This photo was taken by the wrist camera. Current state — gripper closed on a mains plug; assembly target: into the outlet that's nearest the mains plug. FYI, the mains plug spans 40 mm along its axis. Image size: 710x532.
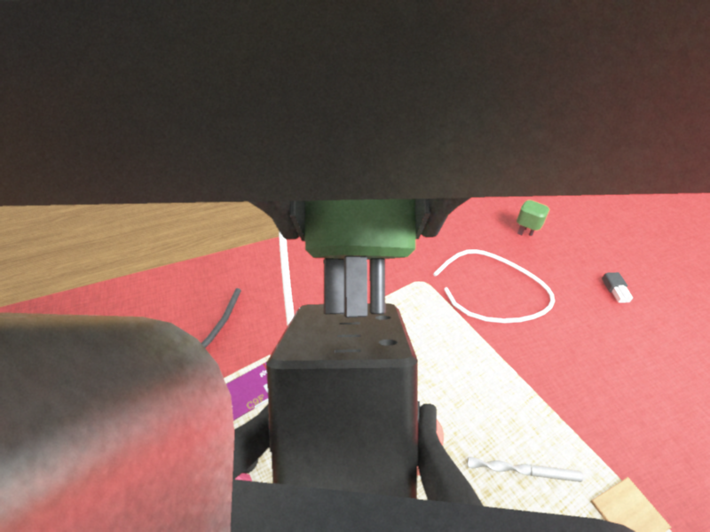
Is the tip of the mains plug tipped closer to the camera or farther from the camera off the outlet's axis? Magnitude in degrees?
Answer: closer, 11 degrees
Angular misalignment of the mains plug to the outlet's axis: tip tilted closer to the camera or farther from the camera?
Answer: closer
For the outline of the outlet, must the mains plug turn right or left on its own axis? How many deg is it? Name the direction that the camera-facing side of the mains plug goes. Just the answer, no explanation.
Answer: left, 31 degrees
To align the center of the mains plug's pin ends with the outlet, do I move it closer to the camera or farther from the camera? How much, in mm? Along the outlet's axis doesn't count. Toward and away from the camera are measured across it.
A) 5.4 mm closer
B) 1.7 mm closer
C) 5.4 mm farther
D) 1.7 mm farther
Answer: A
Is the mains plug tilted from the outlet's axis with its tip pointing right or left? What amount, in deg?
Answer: left, 1 degree
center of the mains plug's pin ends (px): [360, 314]
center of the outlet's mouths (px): [366, 342]
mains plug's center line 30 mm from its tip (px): [359, 210]
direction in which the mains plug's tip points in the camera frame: [0.00, 1.00, -0.02]
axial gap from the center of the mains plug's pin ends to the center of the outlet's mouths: 6.5 mm
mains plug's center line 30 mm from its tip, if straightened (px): [358, 208]
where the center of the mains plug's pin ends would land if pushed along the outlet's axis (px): [360, 336]
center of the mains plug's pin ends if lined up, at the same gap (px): [366, 319]
